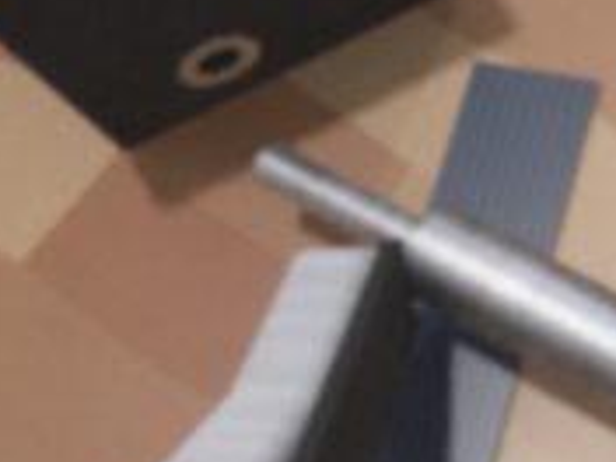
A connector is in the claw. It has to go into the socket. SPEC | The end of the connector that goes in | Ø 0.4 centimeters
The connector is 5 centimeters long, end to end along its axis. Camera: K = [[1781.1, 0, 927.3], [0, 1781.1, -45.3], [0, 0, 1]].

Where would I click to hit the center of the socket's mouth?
(219, 60)
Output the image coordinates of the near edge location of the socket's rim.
(214, 50)
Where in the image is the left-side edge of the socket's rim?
(196, 70)
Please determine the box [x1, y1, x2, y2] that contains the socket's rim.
[195, 46, 242, 75]
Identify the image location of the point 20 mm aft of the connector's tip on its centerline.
(447, 259)
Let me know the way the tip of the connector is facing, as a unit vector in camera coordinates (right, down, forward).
[-0.89, -0.41, 0.23]
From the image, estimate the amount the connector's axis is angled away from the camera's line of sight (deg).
62
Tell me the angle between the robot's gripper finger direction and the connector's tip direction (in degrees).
67
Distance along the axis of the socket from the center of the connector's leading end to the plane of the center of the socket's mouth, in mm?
11.2 mm
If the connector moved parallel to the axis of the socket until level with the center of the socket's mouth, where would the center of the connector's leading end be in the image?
(219, 61)
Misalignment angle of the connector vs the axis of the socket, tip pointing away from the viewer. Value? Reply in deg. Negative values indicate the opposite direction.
6
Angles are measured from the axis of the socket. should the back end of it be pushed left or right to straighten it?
left
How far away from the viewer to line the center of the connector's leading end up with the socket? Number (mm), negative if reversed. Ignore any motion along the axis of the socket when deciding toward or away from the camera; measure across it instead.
-0.1
